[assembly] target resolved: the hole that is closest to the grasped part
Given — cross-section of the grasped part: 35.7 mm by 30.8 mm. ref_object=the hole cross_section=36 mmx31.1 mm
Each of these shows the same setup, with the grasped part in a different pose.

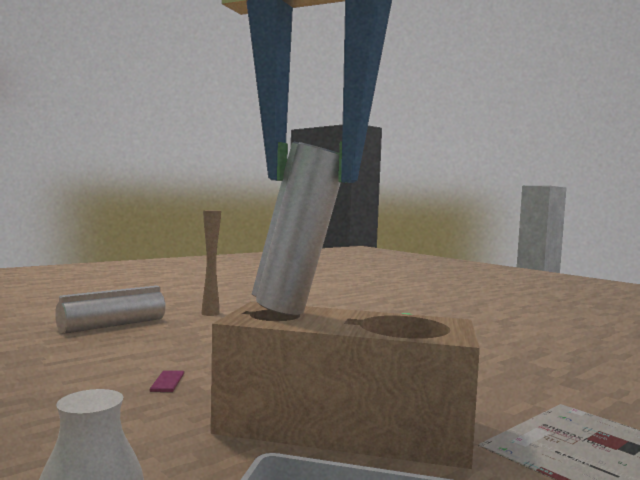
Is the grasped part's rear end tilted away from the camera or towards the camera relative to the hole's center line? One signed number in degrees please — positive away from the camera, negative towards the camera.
-3.3
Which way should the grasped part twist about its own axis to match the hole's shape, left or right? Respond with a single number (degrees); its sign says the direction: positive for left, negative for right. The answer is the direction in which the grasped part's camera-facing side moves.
-20.2
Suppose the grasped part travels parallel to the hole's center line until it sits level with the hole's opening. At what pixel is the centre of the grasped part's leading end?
(279,314)

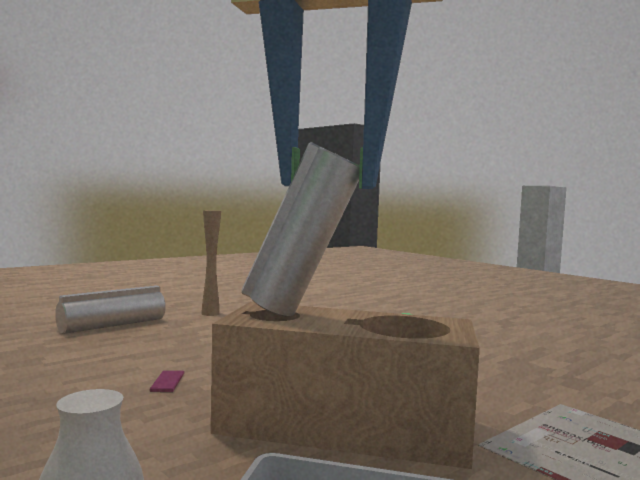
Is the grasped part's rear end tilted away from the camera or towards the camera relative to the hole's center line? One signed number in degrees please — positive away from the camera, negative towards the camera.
-6.6
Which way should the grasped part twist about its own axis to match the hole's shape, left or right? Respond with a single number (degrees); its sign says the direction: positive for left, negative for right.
20.3
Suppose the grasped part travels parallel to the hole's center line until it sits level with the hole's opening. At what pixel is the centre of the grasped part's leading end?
(271,314)

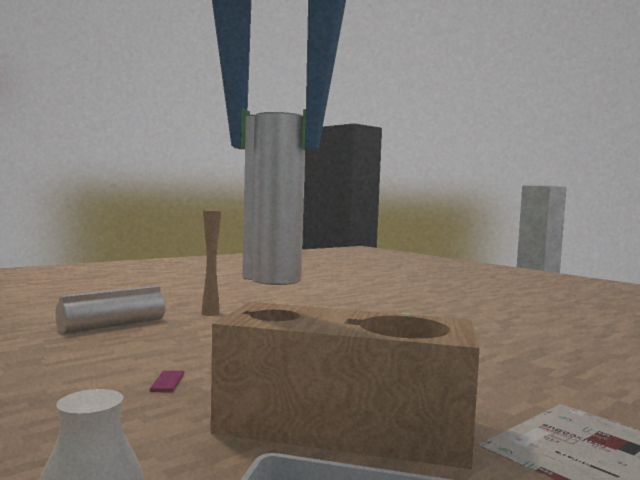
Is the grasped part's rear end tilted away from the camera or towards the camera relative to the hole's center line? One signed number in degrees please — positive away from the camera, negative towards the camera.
0.0
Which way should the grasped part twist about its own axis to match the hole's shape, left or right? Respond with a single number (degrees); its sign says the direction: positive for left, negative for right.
0.0
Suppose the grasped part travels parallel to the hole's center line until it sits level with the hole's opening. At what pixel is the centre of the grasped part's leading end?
(275,315)

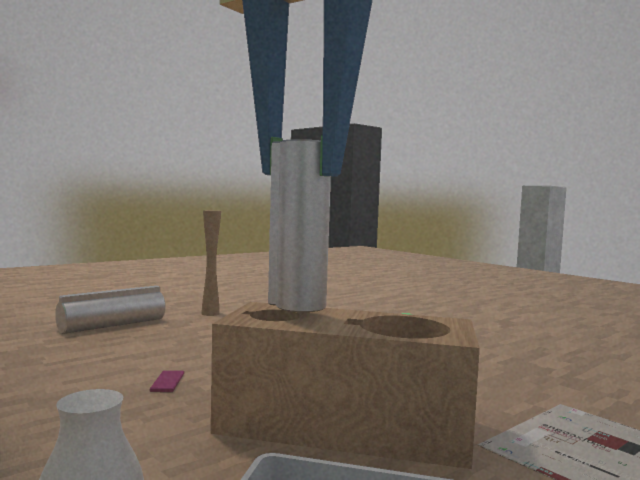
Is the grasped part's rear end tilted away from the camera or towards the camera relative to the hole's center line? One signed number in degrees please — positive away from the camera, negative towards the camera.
0.2
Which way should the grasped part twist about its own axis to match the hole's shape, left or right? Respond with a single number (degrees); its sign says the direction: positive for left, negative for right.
-6.9
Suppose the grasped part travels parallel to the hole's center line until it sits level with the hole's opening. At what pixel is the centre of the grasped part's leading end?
(300,317)

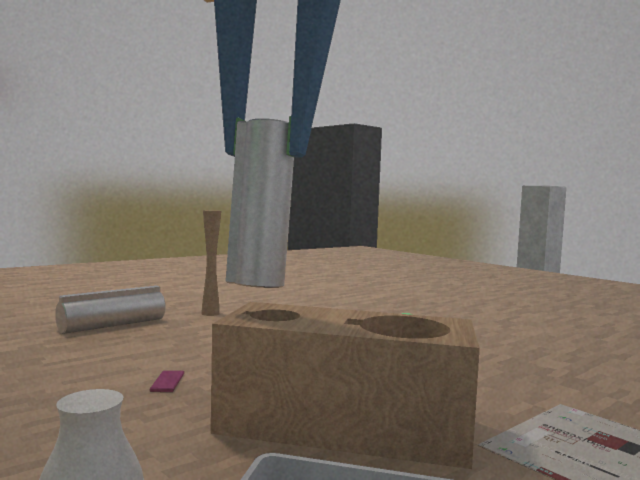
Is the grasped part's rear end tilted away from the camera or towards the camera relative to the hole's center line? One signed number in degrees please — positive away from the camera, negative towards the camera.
4.9
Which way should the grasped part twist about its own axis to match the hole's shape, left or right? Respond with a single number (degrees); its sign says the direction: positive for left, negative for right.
9.1
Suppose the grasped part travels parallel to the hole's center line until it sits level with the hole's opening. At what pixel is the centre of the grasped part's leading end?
(258,313)

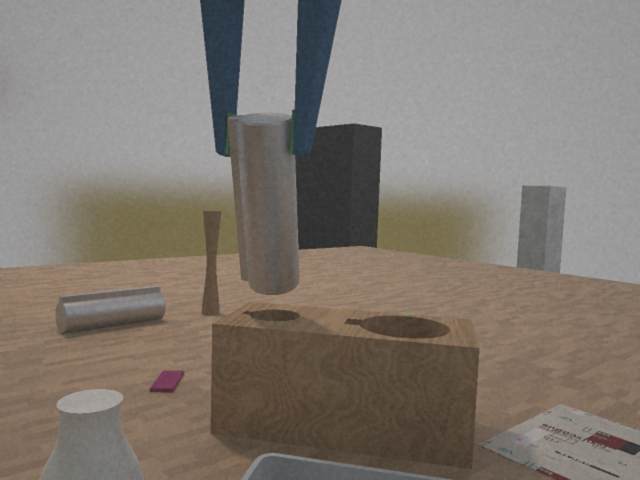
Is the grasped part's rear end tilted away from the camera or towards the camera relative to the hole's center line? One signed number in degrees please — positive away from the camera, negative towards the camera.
-18.4
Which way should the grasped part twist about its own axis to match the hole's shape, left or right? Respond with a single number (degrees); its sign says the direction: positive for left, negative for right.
-8.1
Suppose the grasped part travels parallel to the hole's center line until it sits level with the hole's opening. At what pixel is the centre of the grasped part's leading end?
(273,316)
